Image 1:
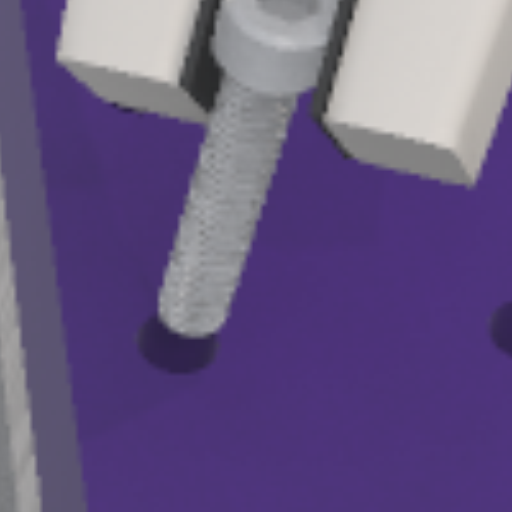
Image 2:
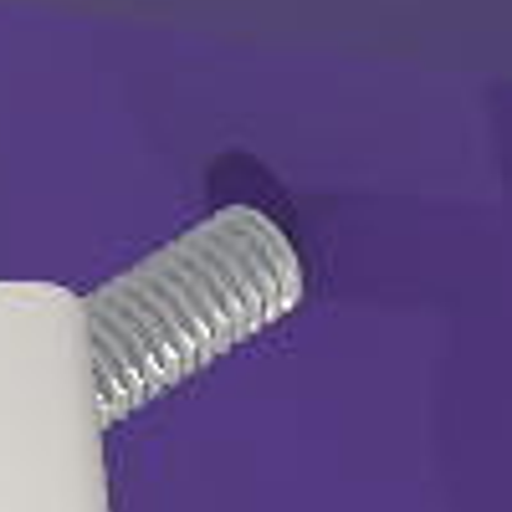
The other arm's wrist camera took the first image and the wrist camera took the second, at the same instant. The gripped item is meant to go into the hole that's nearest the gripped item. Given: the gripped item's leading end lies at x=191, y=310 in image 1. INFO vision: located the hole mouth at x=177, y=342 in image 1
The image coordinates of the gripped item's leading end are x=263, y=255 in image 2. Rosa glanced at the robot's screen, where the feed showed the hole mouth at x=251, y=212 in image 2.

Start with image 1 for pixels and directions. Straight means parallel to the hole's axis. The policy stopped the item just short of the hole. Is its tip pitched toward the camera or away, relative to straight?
Its tip is pitched away from the camera.
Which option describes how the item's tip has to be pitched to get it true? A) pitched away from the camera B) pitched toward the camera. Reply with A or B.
B
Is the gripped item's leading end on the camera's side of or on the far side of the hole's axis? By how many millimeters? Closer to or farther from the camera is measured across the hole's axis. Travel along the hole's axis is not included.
Far side, 2 mm
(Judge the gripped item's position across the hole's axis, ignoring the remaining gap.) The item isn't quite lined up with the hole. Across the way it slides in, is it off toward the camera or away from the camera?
away
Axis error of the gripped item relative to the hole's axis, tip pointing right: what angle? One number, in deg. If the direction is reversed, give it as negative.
-5
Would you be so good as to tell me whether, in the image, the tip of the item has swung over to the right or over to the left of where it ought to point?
It has swung 5° over to the left.
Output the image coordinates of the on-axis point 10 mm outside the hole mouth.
x=190, y=261
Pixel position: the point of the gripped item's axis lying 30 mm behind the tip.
x=266, y=66
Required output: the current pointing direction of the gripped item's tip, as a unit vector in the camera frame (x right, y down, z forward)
[-0.10, 0.53, 0.84]
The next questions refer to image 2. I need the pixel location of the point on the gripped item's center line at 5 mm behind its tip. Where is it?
x=186, y=305
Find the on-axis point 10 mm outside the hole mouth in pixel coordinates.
x=99, y=299
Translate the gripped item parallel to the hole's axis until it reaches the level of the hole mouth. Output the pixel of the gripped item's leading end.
x=286, y=242
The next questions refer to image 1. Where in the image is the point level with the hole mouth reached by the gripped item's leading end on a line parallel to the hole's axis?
x=189, y=322
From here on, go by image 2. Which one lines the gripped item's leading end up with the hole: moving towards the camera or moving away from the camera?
Away
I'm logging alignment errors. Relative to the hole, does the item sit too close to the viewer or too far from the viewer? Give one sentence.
It sits too close to the viewer.
